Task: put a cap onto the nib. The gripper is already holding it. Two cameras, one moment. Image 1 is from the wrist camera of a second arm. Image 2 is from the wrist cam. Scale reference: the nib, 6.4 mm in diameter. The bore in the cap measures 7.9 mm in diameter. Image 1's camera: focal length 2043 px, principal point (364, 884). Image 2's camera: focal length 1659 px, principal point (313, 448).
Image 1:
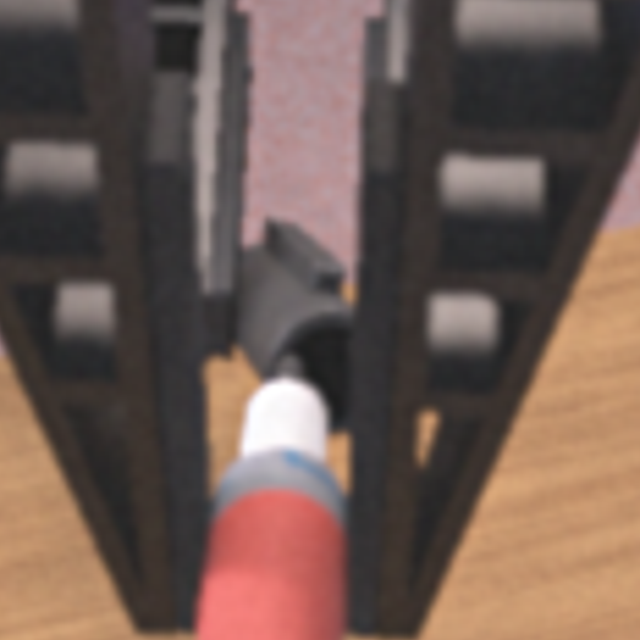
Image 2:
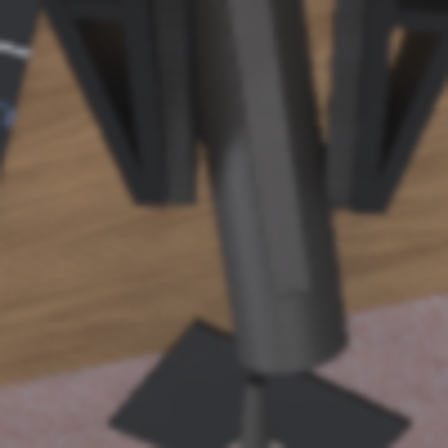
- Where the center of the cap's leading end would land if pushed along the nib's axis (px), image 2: (293, 372)
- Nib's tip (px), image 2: (256, 380)
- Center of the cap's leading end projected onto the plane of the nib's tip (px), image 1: (331, 387)
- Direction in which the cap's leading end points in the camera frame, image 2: [0.13, 0.87, 0.48]
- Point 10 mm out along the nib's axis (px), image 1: (293, 321)

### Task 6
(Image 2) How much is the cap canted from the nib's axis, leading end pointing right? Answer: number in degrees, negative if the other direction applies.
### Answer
9

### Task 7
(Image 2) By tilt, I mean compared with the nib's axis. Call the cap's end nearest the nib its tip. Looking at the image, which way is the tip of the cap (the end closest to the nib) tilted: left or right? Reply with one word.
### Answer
right

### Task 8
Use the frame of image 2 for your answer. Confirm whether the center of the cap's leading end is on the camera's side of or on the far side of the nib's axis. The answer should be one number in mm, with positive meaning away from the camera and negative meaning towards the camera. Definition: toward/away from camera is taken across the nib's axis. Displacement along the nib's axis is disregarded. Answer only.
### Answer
1
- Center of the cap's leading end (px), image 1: (331, 374)
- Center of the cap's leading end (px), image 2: (293, 349)

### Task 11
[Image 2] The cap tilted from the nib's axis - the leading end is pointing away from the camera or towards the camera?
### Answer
Towards

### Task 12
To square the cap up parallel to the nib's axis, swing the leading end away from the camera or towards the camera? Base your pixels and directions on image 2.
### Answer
Away

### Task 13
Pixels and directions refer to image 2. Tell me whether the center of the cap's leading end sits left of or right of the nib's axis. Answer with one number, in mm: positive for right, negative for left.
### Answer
3
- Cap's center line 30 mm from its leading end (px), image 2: (245, 27)
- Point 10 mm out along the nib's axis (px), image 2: (257, 292)
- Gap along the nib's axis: 3 mm
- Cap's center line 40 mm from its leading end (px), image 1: (267, 297)
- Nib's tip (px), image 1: (289, 368)

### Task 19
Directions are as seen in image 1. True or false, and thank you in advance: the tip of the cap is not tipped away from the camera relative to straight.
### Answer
True

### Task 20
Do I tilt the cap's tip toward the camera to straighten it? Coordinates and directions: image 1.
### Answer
No.
